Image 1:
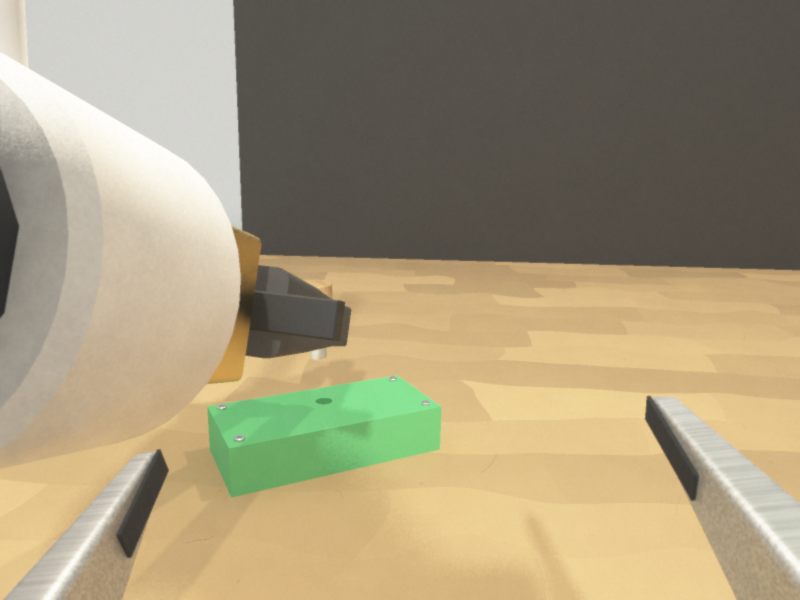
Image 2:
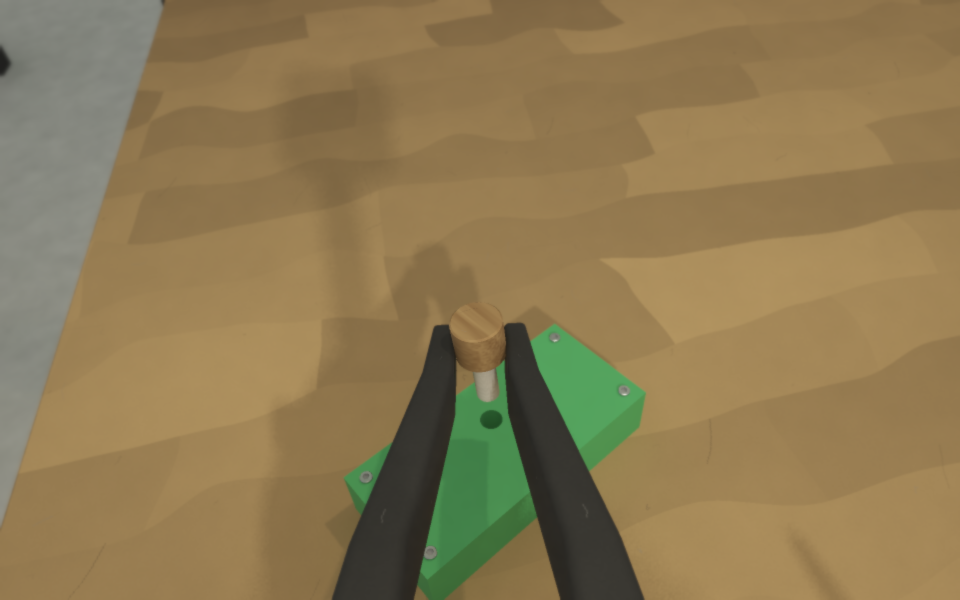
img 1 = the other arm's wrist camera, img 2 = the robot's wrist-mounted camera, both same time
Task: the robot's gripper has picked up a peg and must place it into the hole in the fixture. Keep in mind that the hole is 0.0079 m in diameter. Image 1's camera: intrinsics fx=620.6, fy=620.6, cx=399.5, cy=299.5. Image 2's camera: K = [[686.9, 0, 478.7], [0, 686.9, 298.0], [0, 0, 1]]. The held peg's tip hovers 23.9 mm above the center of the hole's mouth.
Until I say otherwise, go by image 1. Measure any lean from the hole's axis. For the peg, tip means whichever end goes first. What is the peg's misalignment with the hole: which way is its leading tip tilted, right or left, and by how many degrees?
Right, 3 degrees
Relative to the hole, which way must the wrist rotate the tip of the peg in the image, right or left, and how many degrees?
Left, 3 degrees
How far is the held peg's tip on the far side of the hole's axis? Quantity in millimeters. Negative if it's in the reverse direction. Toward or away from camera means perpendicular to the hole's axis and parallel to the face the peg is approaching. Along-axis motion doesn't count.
-6
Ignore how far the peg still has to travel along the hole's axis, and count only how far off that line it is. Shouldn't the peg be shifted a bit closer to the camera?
No
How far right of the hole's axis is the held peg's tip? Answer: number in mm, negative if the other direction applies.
-2
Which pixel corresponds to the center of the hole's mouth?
[323, 401]
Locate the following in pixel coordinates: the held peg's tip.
[319, 356]
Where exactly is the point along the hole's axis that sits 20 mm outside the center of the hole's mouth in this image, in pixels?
[323, 360]
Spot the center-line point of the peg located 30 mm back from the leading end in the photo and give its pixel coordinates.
[315, 292]
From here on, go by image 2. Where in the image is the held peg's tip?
[488, 392]
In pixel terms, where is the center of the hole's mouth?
[491, 419]
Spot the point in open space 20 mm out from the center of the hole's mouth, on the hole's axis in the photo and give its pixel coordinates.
[488, 384]
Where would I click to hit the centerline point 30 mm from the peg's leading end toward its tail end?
[477, 329]
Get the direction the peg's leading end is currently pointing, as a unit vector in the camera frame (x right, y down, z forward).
[0.11, 0.69, 0.71]
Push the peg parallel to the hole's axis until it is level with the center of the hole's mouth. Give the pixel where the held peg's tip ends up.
[491, 434]
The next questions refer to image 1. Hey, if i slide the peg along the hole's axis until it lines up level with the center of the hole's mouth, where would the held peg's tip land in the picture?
[319, 405]
